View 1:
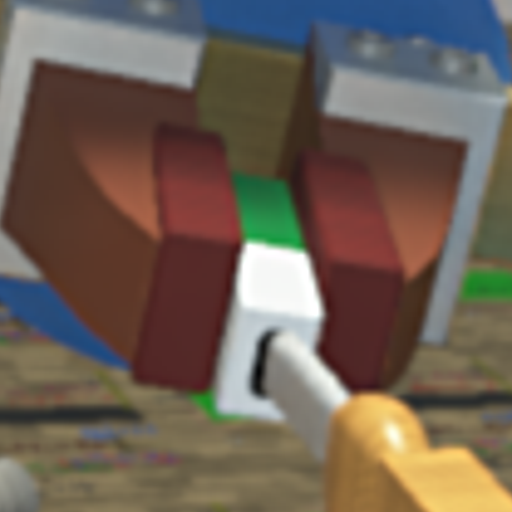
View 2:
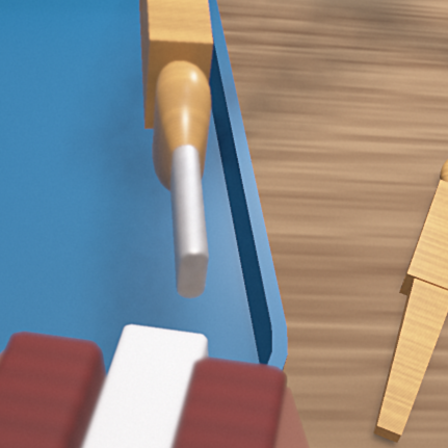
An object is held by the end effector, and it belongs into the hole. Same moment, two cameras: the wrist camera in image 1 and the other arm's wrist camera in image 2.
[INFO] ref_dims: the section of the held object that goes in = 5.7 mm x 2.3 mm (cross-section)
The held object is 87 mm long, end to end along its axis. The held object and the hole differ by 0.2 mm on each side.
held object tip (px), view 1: (280, 365)
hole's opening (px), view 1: (269, 364)
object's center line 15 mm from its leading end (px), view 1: (352, 450)
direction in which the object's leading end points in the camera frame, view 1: [-0.53, -0.36, 0.76]
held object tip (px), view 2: (192, 275)
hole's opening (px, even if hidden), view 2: (169, 365)
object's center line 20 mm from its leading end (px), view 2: (180, 125)
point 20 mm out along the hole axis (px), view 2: (219, 192)
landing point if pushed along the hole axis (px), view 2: (172, 344)
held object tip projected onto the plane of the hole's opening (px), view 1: (273, 332)
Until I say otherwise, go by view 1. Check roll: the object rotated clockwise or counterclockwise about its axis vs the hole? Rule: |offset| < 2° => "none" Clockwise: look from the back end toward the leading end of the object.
counterclockwise
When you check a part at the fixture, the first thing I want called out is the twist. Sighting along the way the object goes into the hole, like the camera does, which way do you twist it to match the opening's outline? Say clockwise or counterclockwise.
clockwise
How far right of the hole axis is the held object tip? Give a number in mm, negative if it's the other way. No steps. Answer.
0.8
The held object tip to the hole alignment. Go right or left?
left
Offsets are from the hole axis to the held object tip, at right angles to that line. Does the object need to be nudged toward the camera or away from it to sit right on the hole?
Away from it
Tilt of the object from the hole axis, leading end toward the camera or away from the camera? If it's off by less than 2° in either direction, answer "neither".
toward
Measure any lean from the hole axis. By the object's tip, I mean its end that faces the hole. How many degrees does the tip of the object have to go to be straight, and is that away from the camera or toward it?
8°, away from the camera
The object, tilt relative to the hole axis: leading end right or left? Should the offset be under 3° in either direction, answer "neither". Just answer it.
left
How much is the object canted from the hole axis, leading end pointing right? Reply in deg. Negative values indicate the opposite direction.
-14
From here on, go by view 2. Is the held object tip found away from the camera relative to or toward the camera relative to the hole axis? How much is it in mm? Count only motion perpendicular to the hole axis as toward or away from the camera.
2.7 mm toward
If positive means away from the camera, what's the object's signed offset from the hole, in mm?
-2.7 mm
